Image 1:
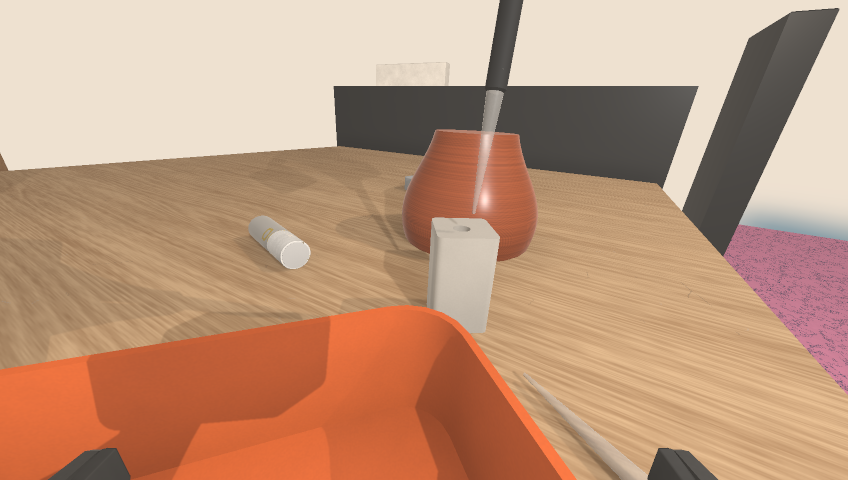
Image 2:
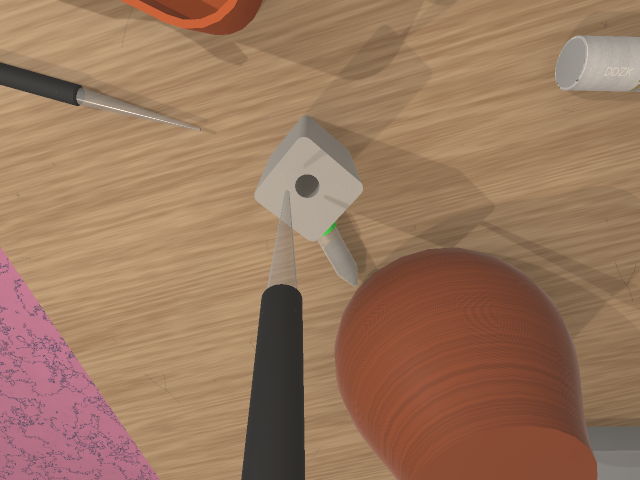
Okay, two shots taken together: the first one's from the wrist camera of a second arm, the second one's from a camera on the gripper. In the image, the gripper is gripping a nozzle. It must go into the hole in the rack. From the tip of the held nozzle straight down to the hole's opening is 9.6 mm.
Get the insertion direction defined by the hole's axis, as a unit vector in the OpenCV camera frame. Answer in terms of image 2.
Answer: [-0.02, -0.42, 0.91]
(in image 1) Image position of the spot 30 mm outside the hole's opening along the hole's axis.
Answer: (467, 166)
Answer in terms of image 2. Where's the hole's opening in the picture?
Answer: (307, 186)
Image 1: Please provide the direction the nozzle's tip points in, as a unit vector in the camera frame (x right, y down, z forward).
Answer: [-0.13, 0.96, 0.25]
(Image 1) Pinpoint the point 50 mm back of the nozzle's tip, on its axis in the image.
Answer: (494, 98)
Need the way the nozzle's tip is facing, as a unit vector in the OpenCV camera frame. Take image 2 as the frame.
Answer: [-0.05, -0.55, 0.83]
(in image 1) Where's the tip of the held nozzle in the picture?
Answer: (473, 213)
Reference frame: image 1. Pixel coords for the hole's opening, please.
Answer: (461, 228)
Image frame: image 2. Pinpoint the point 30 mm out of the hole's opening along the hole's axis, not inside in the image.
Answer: (306, 217)
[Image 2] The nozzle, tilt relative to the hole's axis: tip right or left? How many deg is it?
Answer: left, 3°
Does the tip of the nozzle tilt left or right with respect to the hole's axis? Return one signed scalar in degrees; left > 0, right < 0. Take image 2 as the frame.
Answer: 3
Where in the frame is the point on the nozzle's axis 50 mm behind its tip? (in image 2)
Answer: (282, 290)
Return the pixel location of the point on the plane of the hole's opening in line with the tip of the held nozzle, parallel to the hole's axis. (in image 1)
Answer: (471, 232)
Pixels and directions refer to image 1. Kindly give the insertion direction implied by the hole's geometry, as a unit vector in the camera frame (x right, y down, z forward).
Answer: [-0.05, 0.92, 0.38]
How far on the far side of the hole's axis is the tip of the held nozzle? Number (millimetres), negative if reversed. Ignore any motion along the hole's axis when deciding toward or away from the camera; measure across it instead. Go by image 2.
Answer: -0.1
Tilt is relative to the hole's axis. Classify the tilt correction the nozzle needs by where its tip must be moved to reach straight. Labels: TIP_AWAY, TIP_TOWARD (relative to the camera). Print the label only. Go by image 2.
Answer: TIP_AWAY
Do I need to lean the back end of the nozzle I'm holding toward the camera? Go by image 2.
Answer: Yes.
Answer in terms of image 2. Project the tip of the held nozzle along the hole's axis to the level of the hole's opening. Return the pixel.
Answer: (288, 183)
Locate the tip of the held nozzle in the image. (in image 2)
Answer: (287, 192)
